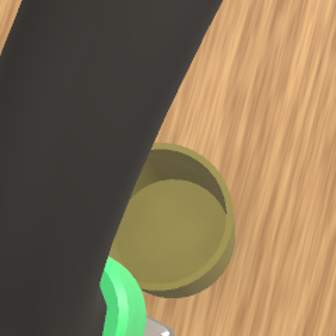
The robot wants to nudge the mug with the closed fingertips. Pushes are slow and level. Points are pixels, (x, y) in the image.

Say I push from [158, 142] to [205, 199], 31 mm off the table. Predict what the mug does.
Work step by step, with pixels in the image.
In the image, it goes mostly down.
The center of mass is at [160, 220].
The push's line passes right of the center of mass.
Pushing down, right of the center of mass, turns it clockwise.
Answer: It slides, and turns clockwise by about 35° (seen from above).
